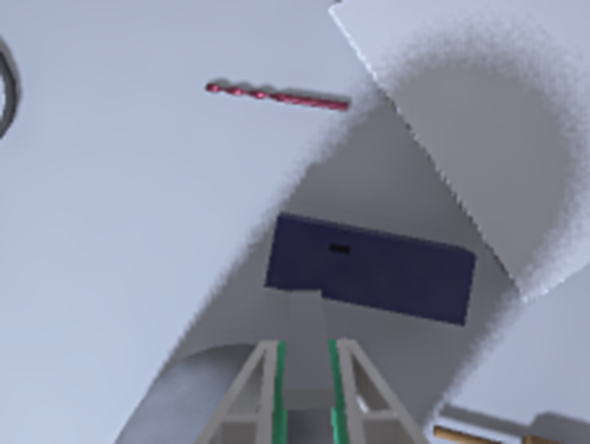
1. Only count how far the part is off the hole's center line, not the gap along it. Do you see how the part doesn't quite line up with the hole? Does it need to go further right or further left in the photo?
It needs to go further right.
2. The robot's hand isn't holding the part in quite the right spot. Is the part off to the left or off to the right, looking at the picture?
It's off to the left.
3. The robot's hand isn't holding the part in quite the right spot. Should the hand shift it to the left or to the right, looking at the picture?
It should shift it to the right.
